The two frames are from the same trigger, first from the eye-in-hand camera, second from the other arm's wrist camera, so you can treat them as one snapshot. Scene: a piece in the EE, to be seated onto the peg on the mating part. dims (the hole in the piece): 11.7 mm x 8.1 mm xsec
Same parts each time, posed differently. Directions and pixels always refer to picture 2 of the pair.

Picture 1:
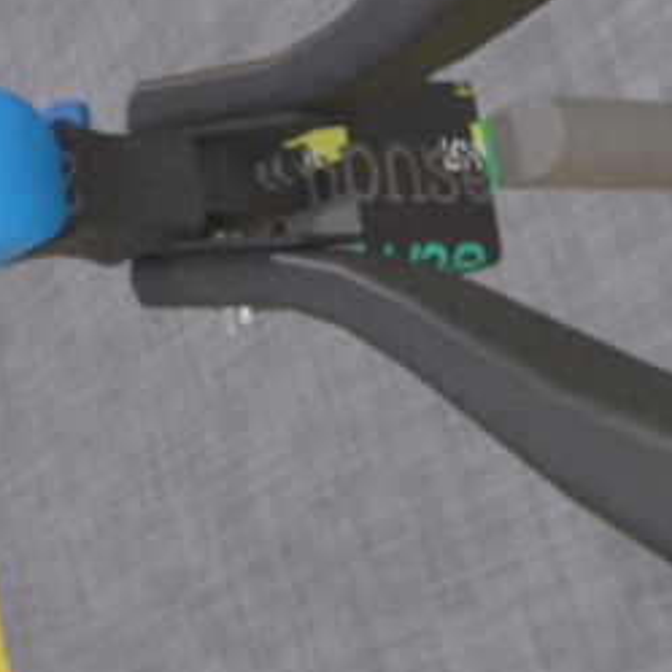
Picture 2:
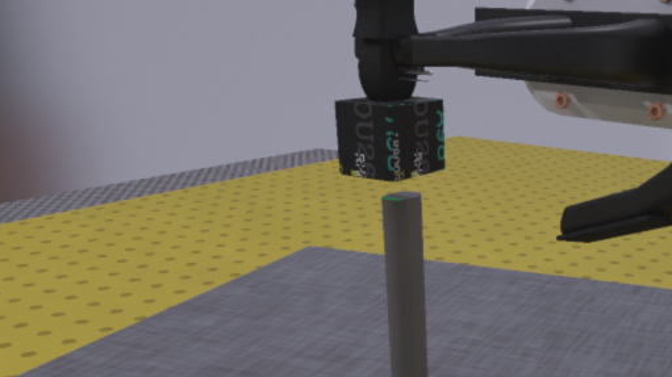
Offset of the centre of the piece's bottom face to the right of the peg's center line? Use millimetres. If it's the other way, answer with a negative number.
-1.6
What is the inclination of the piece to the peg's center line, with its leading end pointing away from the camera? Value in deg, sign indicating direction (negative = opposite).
0
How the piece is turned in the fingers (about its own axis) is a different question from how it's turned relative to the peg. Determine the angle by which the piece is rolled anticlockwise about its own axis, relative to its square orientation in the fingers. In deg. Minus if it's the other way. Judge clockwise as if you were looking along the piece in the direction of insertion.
11

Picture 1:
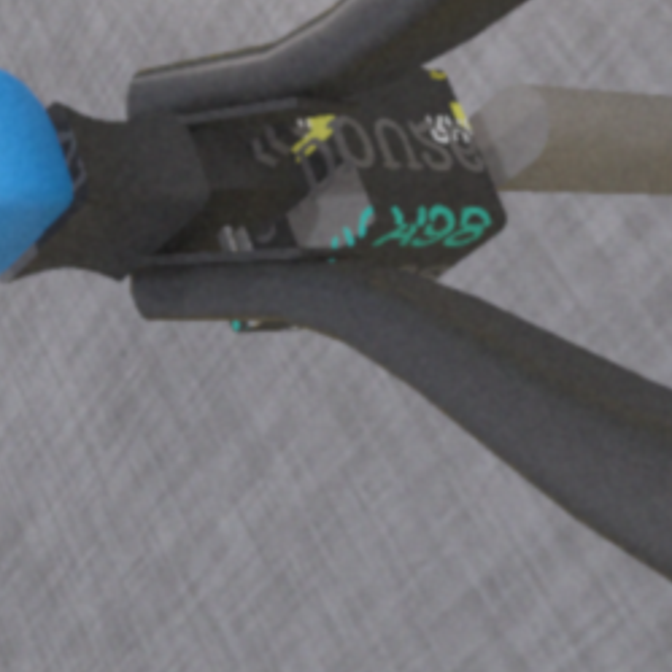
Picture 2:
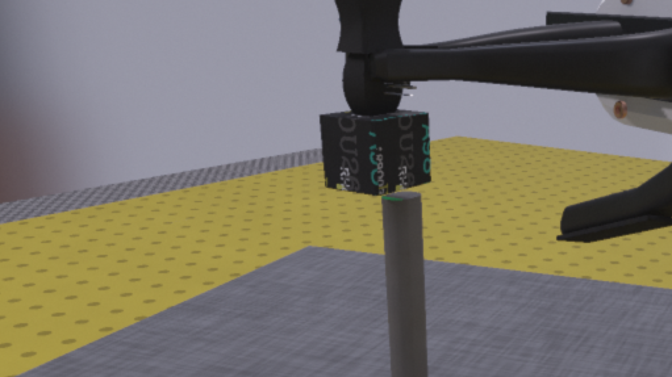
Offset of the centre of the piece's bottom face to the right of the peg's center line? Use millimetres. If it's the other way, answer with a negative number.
-5.0
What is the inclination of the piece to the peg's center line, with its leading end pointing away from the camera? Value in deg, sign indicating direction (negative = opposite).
0
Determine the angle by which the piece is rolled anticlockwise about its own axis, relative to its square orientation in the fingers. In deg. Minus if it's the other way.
27
